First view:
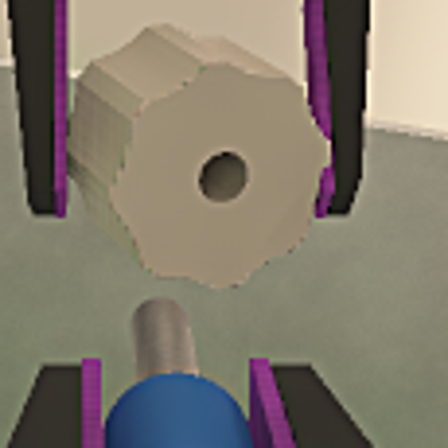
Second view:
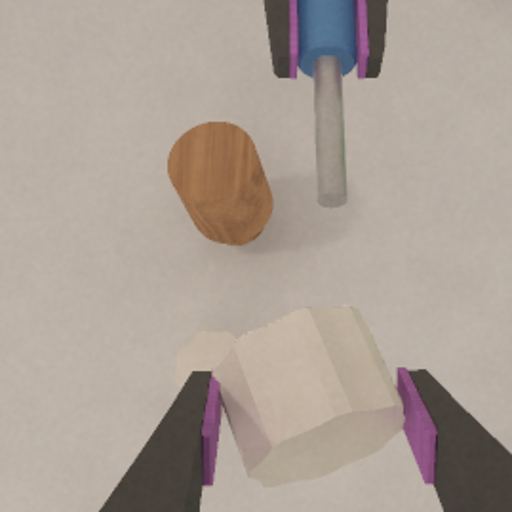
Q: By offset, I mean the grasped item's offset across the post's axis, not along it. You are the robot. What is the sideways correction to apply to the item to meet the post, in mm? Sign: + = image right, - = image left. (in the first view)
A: -10.2 mm

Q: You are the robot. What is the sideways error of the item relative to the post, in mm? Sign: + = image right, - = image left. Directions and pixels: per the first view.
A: +10.2 mm

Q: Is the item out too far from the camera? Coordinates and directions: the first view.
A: No

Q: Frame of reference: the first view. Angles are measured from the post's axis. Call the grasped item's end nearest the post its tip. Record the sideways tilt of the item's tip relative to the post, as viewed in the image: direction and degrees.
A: Right, 17.4°

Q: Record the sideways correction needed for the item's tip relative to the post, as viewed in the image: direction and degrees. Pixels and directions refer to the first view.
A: Left, 17.4°

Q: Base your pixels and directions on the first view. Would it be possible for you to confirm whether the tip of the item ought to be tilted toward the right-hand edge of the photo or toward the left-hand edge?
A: It ought to be tilted toward the left-hand edge.

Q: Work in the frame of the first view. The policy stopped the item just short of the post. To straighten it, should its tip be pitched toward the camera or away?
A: Its tip should be pitched toward the camera.
